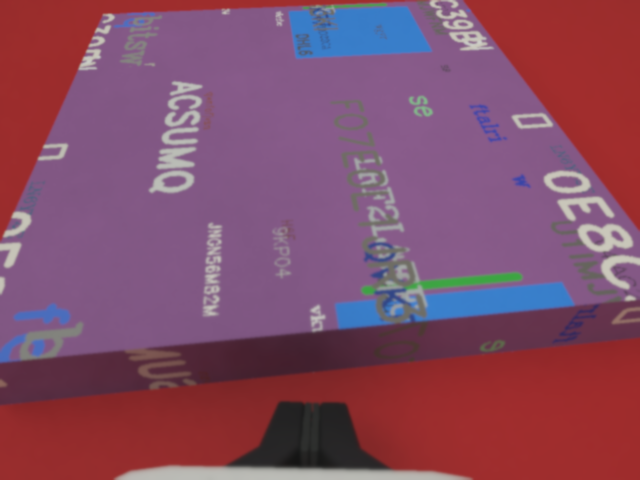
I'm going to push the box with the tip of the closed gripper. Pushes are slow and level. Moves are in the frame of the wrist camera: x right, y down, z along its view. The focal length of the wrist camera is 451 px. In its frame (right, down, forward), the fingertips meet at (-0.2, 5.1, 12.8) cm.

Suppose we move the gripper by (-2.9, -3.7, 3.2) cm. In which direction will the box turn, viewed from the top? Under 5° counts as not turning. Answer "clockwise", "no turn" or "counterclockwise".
clockwise
